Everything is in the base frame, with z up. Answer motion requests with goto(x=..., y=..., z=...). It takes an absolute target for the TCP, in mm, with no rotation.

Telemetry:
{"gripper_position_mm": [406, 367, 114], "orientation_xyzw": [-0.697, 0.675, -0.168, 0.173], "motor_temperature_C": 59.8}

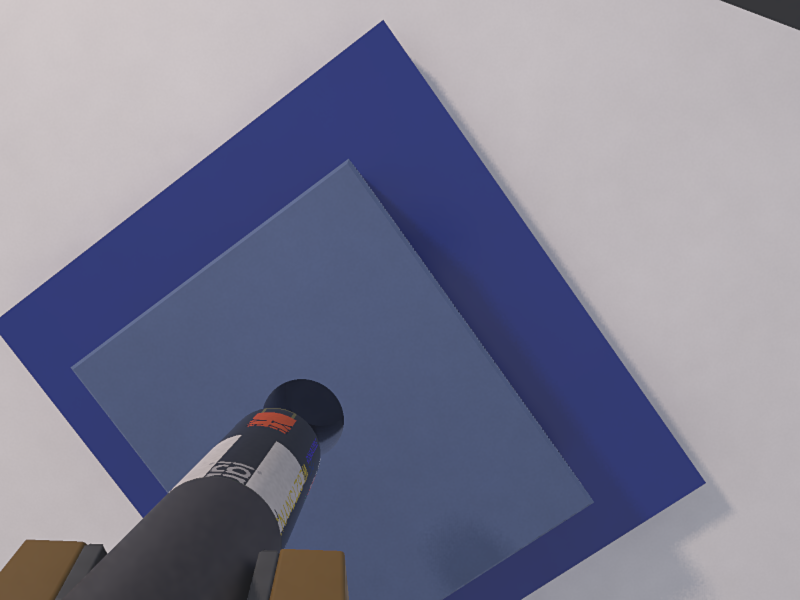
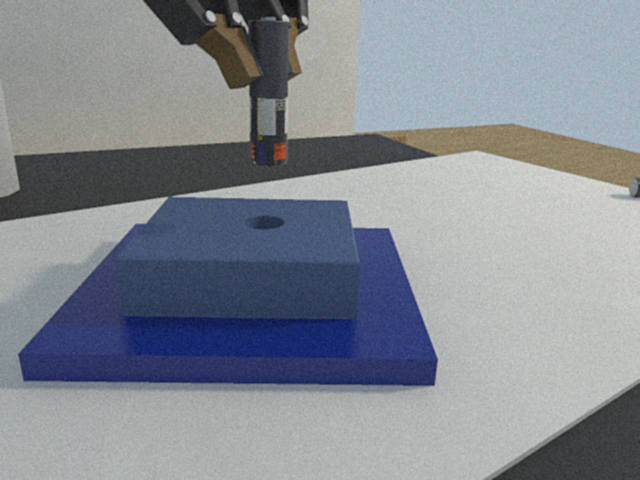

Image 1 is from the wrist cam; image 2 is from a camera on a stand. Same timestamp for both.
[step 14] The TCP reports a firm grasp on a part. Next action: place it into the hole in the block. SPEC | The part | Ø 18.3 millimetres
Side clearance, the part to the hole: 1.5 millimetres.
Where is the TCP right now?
[406, 367, 114]
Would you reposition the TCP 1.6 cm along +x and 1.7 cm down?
goto(x=422, y=367, z=97)
